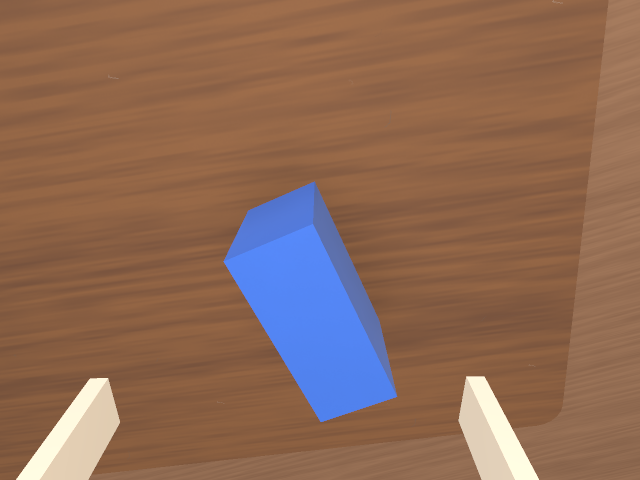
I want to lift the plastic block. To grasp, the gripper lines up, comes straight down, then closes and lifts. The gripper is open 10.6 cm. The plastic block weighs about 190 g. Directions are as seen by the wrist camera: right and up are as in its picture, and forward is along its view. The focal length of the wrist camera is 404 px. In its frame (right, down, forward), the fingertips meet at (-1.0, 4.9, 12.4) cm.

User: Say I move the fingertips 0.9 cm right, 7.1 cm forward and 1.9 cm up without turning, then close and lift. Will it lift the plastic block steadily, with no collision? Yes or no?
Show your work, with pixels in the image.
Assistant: Open fingertips: (207, 302) and (428, 300)
Their height above the table: 3.3 cm
Way in: clear.
The fingers overlap it by 2.7 cm from their tips.
Width at the pads: 4.8 cm
Once gripped, the pads press on it about 10° from head-on.
Weight: about 190 g
Center of mass: (317, 297), 0.1 cm horizontally from the middle of where it's gripped
The pads can hold that.
Answer: Yes

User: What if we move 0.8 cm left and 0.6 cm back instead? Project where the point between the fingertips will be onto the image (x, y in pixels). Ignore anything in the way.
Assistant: (257, 406)

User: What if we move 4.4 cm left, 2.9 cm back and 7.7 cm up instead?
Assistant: (92, 119)

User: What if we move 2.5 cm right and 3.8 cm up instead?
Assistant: (369, 275)

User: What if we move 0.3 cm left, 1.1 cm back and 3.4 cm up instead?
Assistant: (274, 293)

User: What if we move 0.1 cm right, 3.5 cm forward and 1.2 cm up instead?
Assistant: (297, 332)

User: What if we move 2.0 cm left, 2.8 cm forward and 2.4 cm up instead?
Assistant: (239, 305)

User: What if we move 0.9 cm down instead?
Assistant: (288, 429)
